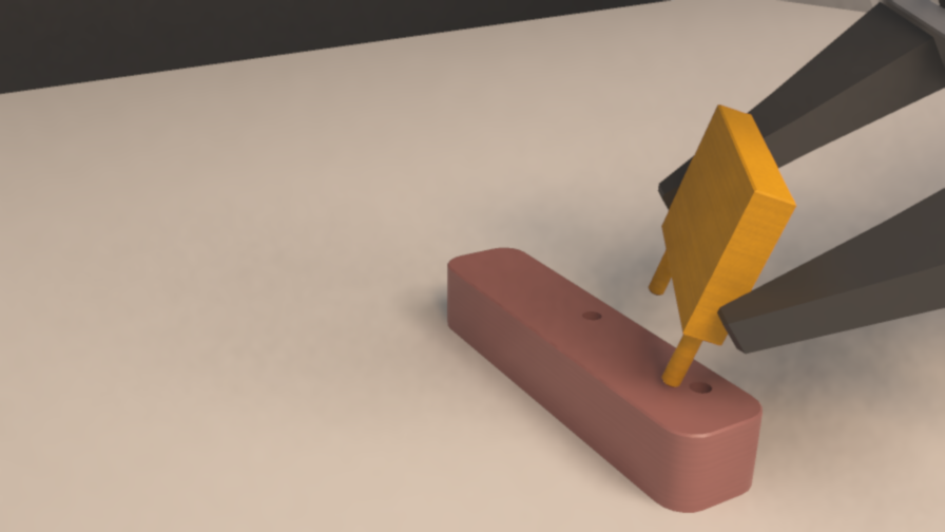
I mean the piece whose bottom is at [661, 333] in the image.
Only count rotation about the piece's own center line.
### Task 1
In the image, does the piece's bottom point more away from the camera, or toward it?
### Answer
Away

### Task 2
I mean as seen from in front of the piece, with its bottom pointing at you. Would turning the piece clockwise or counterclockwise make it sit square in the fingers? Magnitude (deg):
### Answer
Clockwise, 8°
